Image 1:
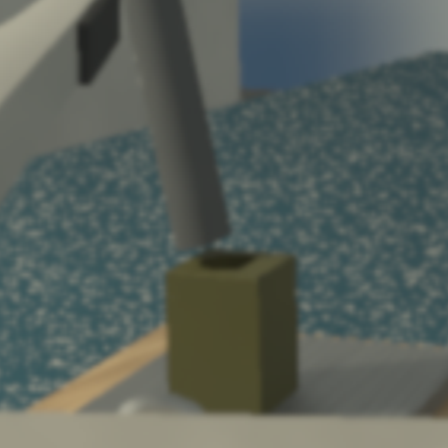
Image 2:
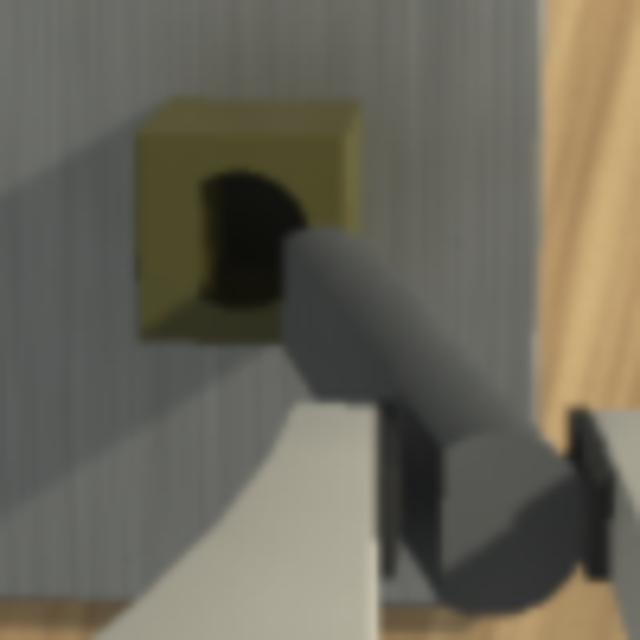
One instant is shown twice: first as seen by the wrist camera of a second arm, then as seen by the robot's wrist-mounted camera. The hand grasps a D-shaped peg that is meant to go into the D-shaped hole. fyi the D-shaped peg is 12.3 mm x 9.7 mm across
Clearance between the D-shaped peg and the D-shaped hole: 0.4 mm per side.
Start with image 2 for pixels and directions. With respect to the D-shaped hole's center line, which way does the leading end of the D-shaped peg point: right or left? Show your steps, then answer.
Leading end at (321, 293)
50 mm back along its center line: (417, 421)
If it were straight, that would be at (277, 423)
The difference has a component of 139.4 px right
At about 13.63 px/mm, that's 139.4 / 13.63 = 10.2 mm
Its back end leans asin(10.2 / 50) = 12° that way, so its leading end points left
=> Left

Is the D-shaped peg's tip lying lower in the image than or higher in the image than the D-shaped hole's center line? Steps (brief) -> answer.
Leading end at (321, 293), D-shaped hole at (240, 241)
Gap along the axis ≈ 2.4 mm
Pushed straight in, it lands at (323, 288)
Its miss has a component of 46.6 px down in the image
Scale that way ≈ 10.77 px/mm
Offset = 46.6 / 10.77 = 4.3 mm
=> Lower

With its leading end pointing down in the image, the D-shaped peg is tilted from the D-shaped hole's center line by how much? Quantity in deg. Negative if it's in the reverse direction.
0

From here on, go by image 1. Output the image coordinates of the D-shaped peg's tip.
(206, 242)

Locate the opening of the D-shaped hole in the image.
(231, 262)

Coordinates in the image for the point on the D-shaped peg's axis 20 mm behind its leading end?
(184, 144)

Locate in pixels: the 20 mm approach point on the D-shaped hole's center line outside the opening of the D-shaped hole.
(229, 161)

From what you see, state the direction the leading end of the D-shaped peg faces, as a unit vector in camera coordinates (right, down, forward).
[0.21, 0.98, 0.03]

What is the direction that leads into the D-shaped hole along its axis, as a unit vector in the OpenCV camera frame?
[0.01, 0.99, 0.10]

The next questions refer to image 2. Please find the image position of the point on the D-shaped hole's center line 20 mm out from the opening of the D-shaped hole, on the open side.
(218, 281)

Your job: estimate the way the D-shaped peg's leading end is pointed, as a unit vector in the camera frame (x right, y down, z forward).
[-0.16, -0.24, 0.96]

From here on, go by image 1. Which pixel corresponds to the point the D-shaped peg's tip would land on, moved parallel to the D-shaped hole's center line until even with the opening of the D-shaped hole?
(206, 254)
